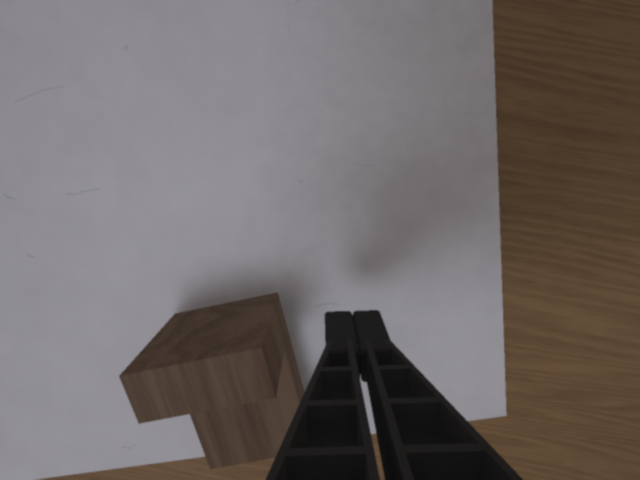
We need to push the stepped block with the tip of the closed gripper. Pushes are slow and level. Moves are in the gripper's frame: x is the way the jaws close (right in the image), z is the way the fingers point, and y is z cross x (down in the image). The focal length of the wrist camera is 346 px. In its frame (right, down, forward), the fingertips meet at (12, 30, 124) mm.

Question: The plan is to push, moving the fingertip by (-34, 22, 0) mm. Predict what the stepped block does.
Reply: It slides along with almost no turn.

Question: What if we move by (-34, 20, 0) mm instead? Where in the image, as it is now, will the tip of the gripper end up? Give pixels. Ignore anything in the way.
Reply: (260, 374)

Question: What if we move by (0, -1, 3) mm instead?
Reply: (351, 318)

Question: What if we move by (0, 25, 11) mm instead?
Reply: (350, 366)

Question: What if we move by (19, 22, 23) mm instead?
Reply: (391, 343)

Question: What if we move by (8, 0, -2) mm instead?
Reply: (376, 326)
